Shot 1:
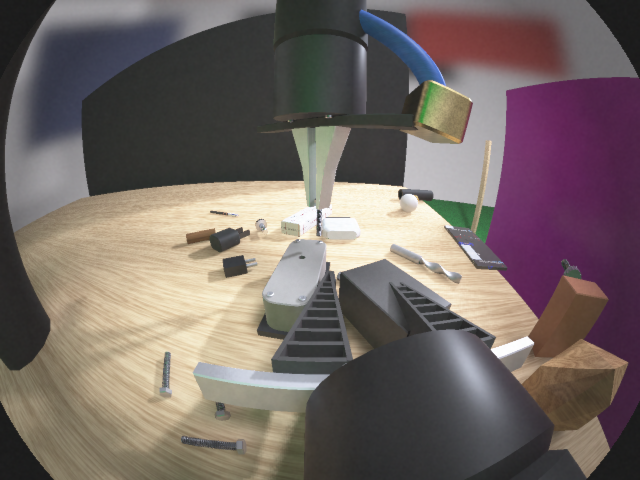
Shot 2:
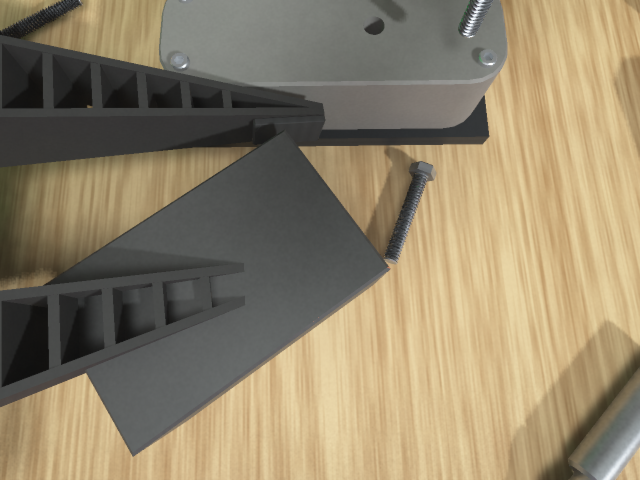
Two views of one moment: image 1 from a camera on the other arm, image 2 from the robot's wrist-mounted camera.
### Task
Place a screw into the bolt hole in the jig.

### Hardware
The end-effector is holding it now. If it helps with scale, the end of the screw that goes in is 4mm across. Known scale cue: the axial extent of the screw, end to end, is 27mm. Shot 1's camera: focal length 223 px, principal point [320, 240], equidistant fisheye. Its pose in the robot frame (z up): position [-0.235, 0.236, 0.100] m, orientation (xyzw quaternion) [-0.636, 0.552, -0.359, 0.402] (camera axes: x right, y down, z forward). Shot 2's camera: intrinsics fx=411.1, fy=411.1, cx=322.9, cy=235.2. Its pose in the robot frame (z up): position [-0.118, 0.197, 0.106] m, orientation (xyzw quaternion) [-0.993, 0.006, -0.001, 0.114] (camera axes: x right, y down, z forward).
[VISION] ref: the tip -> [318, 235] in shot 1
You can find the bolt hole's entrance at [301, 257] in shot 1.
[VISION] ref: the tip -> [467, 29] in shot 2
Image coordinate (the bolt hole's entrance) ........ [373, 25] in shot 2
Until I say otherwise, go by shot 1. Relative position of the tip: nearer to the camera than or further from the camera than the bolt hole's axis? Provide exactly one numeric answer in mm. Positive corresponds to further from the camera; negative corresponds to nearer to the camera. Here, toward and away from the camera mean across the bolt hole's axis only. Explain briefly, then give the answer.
Shot 1: tip at [318, 235], bolt hole at [301, 257]
Shot 2: tip at [467, 29], bolt hole at [373, 25]
Let g be the gap along the axis, d the offset away from shot 1's camera, and s the offset to the right in shot 1
s ≈ 12.1 mm
In shot 1 it looks 15.5 mm out along the axis: 0.87 g + 0.49 d - 0.02 s = 15.5
In shot 2 it looks 18.5 mm across the axis (right is positive): 0.94 d + 0.35 s = 18.5
Solving: g = 9.5 mm, d = 15.2 mm
So: 15.2
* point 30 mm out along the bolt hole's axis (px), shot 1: [300, 215]
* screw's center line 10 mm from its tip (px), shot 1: [319, 222]
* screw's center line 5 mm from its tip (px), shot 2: [476, 10]
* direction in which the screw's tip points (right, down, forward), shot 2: [0.00, 0.23, 0.97]
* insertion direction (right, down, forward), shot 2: [0.00, 0.23, 0.97]
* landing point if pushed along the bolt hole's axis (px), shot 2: [452, 60]
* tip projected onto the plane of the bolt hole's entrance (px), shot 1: [318, 247]

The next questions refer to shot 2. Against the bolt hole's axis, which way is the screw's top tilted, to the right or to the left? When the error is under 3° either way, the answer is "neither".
neither

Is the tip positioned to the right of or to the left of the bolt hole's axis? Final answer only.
right

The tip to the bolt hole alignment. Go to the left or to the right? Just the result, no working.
left
